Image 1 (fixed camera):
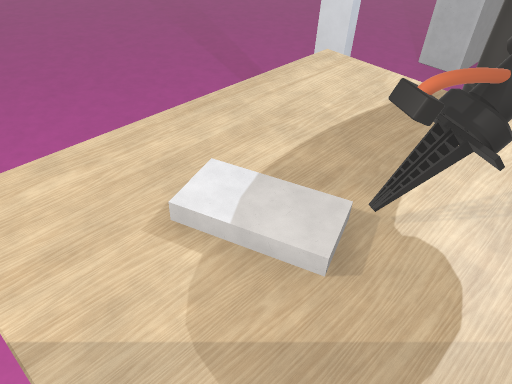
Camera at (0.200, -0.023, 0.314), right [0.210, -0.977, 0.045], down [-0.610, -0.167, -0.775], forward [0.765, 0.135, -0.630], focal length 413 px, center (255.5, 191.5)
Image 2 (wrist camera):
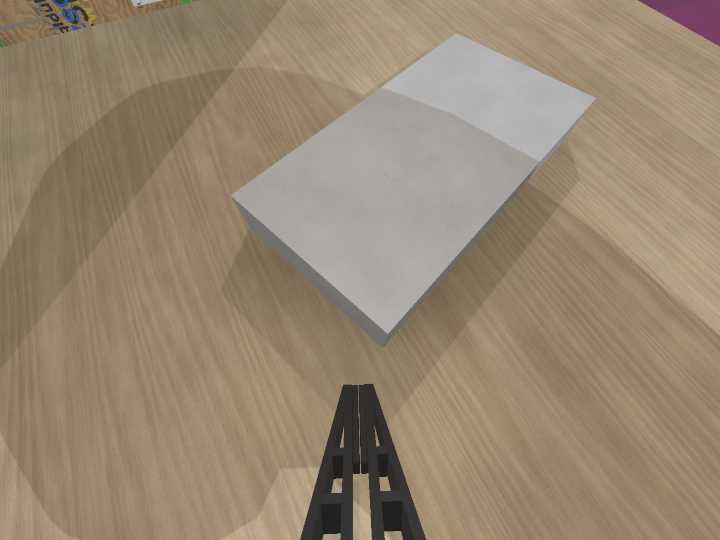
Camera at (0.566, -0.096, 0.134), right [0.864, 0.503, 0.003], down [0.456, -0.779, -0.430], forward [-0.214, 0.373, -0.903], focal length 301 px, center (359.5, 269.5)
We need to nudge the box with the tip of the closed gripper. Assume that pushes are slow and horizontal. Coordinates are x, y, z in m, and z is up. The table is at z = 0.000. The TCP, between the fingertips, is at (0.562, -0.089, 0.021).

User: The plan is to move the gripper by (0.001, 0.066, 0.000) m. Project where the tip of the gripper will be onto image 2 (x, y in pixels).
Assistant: (437, 248)

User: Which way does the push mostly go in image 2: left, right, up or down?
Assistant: up

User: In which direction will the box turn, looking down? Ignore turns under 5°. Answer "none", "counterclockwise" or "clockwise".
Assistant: counterclockwise

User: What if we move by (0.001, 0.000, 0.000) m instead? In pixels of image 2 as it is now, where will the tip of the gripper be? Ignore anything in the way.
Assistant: (360, 391)

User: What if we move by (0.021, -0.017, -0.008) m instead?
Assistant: (385, 471)

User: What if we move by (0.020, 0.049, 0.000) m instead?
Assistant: (463, 301)
